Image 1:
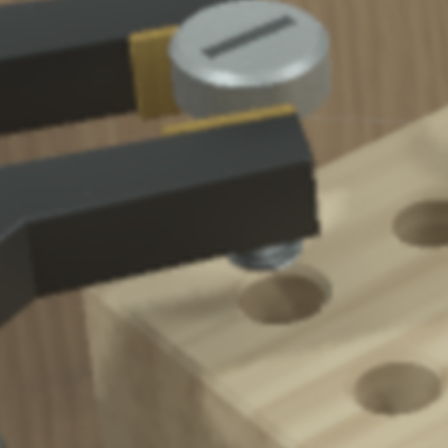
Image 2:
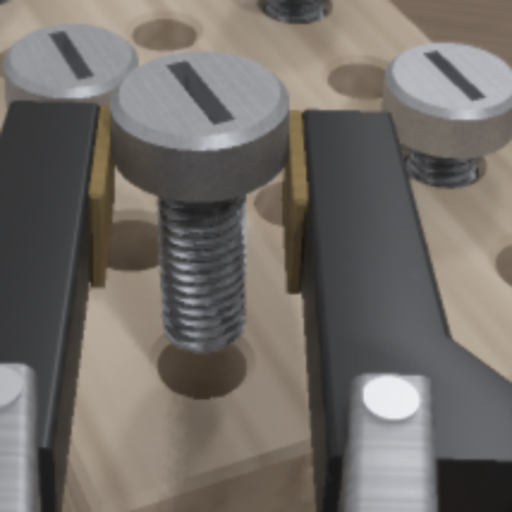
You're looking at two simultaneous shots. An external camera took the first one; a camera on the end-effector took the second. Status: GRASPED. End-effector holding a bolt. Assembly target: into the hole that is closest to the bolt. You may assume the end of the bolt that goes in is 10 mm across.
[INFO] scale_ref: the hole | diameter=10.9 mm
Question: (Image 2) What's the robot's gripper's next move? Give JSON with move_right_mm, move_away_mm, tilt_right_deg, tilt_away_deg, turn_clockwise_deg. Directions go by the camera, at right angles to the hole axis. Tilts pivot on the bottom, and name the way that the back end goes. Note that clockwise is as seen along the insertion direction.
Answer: {"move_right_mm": 0.0, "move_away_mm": 1.7, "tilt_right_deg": 2, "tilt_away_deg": -2, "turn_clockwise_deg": 0}
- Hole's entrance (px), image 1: (281, 293)
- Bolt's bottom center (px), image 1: (263, 252)
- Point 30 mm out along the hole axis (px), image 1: (262, 101)
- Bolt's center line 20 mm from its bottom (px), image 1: (254, 119)
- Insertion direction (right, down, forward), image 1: [-0.04, 0.79, 0.61]
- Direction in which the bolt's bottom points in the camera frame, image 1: [-0.06, 0.82, 0.57]
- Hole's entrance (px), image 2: (202, 359)
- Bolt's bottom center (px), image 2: (203, 326)
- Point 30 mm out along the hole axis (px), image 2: (209, 157)
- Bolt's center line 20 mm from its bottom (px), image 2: (201, 185)
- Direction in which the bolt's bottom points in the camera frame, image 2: [0.01, 0.87, 0.49]
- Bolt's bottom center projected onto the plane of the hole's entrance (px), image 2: (202, 369)
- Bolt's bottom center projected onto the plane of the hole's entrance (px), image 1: (268, 296)
